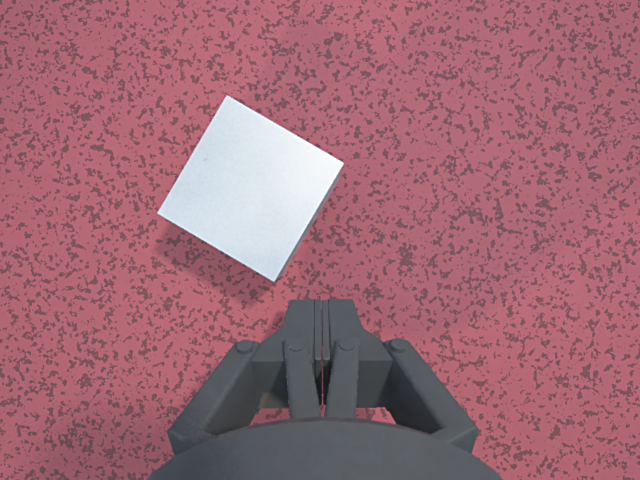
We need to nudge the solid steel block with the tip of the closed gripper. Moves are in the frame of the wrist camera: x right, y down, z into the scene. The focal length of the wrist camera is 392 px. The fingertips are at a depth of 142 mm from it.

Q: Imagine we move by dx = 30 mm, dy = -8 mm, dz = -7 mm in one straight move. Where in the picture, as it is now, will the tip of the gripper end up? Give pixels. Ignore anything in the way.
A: [409, 303]

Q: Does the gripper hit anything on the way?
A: No

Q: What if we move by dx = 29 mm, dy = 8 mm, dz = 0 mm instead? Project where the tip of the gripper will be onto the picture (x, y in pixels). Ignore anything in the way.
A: [403, 344]

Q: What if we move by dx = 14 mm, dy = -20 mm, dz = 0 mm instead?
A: [359, 265]
